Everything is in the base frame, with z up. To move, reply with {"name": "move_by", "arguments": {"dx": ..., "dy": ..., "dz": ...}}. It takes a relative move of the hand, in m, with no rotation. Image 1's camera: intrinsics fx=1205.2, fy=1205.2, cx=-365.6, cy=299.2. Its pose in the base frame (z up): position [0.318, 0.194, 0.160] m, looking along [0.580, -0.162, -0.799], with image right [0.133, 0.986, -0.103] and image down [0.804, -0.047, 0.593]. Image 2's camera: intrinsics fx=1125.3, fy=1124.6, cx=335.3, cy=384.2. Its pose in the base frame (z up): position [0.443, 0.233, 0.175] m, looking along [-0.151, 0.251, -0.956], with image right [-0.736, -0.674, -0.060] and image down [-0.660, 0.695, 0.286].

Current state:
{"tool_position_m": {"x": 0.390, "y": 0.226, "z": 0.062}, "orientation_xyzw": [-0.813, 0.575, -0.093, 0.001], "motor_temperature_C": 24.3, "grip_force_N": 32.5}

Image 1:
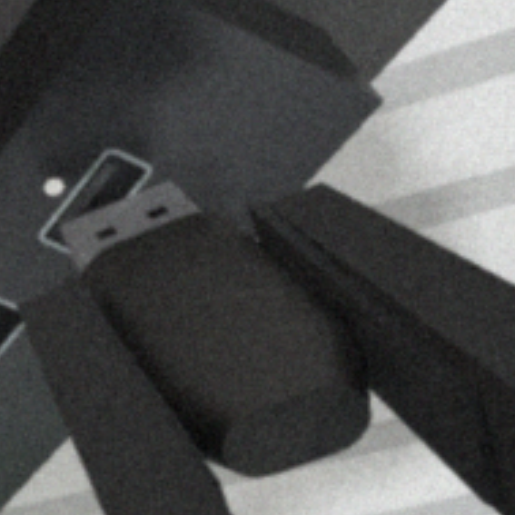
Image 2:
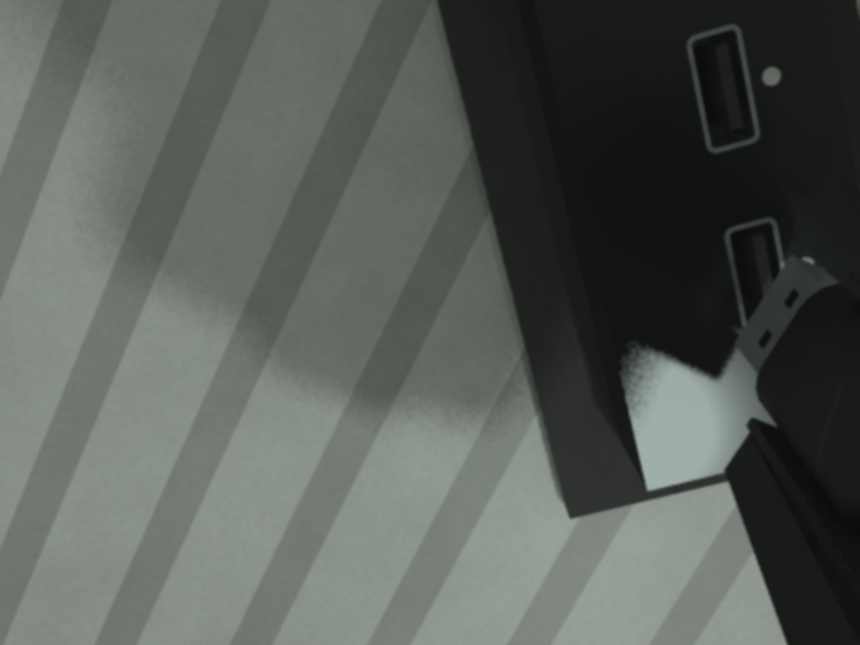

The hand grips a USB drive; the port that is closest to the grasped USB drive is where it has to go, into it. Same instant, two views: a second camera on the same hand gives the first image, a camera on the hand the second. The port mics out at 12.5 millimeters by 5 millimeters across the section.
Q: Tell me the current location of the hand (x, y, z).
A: {"x": 0.390, "y": 0.226, "z": 0.062}
